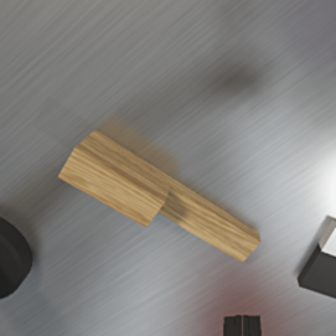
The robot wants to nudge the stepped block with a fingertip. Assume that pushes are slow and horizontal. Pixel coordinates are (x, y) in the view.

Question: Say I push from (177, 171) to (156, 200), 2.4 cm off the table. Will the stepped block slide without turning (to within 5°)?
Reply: No
